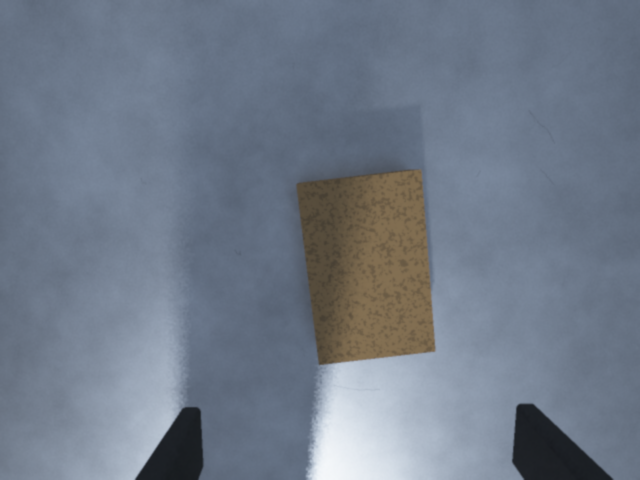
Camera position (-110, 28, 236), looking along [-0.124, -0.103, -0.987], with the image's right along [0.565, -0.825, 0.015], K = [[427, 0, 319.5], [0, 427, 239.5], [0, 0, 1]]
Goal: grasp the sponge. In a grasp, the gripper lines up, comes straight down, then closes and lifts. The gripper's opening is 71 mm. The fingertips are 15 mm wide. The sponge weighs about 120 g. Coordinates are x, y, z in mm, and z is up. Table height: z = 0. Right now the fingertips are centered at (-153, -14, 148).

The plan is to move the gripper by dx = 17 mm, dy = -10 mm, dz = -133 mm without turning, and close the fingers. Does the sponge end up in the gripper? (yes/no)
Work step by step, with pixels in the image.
Open fingertips: (299, 267) and (432, 267)
Their height above the table: 15 mm
Way in: clear.
The fingers overlap it by 12 mm from their tips.
Width at the pads: 63 mm
Once gripped, the pads press on it about 5° from head-on.
Weight: about 120 g
Center of mass: (365, 265), 1 mm horizontally from the middle of where it's gripped
The pads can hold that.
Answer: yes
